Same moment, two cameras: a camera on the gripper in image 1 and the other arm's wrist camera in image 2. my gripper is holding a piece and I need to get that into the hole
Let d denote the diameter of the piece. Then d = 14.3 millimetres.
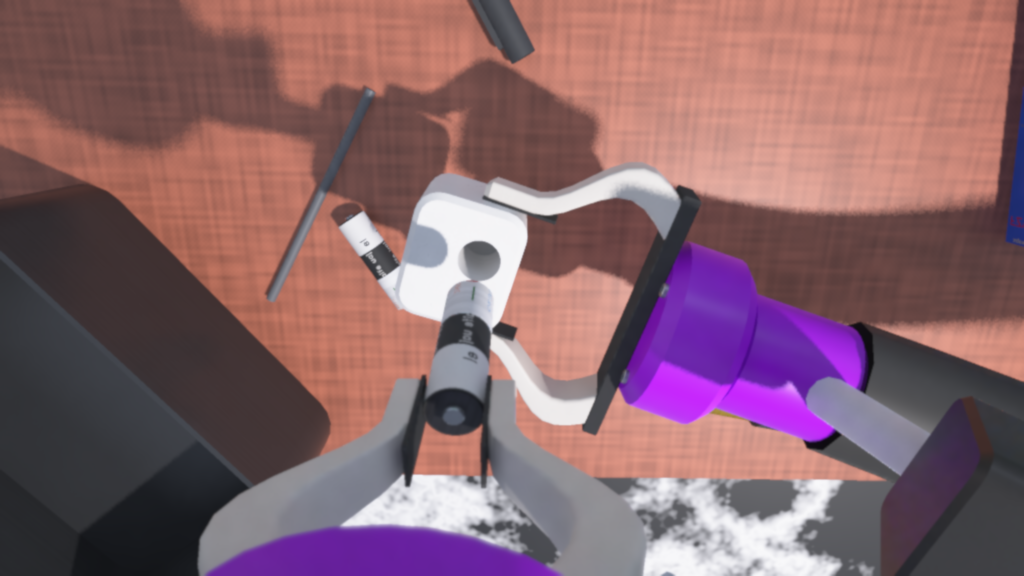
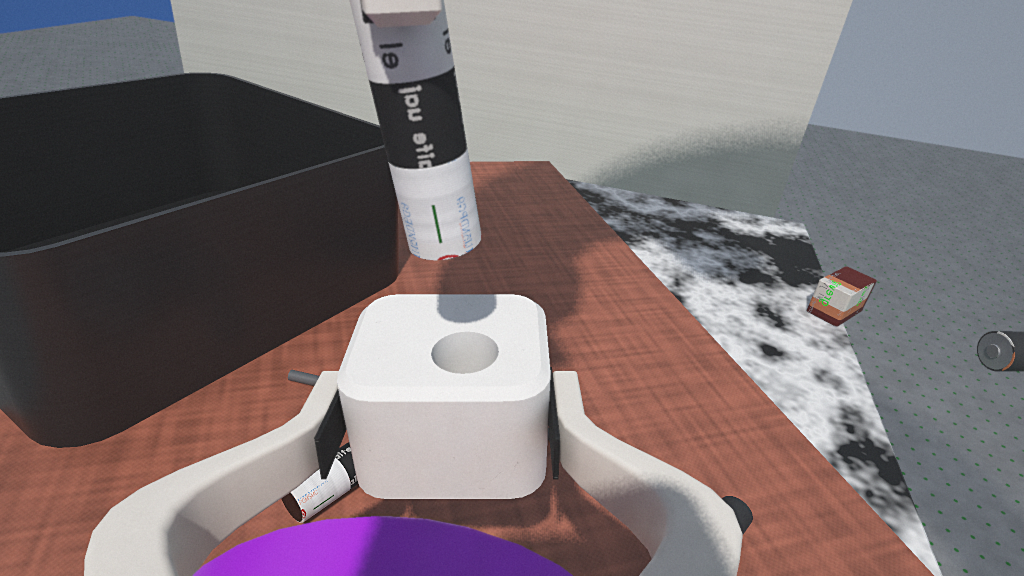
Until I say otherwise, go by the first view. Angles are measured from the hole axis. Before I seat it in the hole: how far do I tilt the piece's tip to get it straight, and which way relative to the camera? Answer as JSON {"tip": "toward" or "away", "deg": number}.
{"tip": "away", "deg": 7}
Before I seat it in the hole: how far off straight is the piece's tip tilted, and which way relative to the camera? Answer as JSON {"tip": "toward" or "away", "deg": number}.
{"tip": "toward", "deg": 7}
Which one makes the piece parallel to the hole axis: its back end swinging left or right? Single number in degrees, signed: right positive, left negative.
-1
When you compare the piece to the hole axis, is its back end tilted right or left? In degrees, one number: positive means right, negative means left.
1
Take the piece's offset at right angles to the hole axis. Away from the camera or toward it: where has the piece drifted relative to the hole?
Away from it
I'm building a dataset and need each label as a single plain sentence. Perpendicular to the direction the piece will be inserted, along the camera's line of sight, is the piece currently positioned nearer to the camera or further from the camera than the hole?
It is positioned further from the camera.
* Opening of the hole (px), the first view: (479, 261)
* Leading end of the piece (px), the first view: (470, 300)
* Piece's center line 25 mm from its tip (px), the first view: (463, 349)
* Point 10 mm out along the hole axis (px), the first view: (477, 271)
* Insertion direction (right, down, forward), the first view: [0.01, -0.39, 0.92]
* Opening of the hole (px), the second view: (465, 351)
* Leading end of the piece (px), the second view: (445, 242)
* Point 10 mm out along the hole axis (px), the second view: (463, 314)
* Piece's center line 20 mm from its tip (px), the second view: (426, 144)
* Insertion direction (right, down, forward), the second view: [0.00, 0.85, 0.53]
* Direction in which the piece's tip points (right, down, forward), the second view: [0.11, 0.82, 0.56]
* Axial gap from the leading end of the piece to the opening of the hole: 27 mm
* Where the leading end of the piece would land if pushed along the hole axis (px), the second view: (452, 351)
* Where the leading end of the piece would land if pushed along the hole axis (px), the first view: (476, 268)
